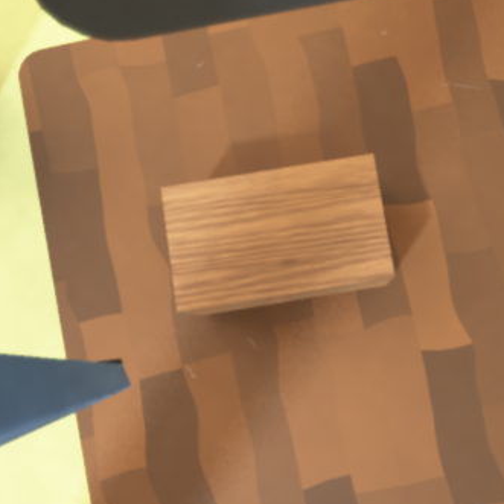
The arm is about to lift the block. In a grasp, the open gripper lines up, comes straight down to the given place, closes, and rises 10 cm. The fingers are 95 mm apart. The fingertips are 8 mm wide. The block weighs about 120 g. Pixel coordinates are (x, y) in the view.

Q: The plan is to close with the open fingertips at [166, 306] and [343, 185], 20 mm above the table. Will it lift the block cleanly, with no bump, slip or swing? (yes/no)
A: no
